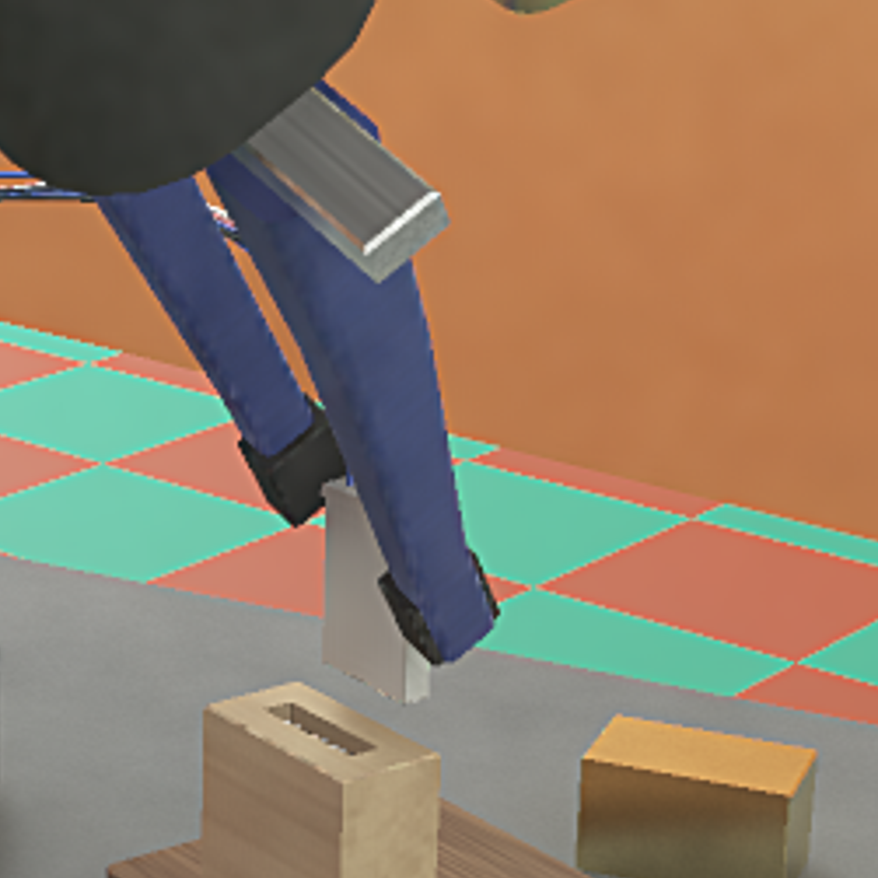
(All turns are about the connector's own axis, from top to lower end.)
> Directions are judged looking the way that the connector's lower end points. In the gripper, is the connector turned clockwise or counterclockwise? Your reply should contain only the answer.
Clockwise
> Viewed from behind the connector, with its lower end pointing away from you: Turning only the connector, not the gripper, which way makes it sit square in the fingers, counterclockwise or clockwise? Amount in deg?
Counterclockwise, 6 degrees
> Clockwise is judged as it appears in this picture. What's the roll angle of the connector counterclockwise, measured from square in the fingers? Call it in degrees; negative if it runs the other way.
-6
